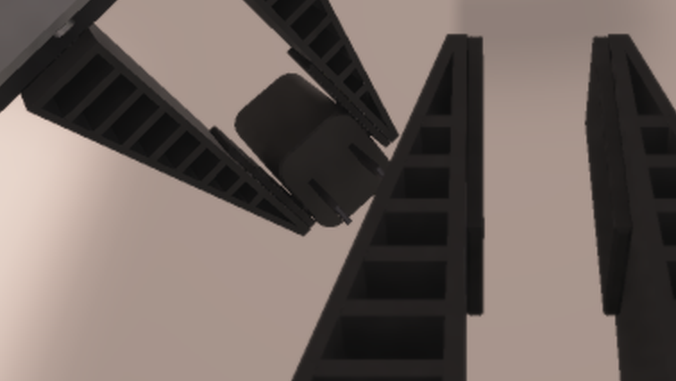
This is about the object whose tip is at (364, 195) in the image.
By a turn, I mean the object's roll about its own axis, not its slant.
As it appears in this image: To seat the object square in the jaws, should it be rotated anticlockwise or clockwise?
anticlockwise
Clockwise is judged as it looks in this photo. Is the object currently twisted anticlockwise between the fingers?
no
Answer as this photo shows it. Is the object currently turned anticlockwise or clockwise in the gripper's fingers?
clockwise
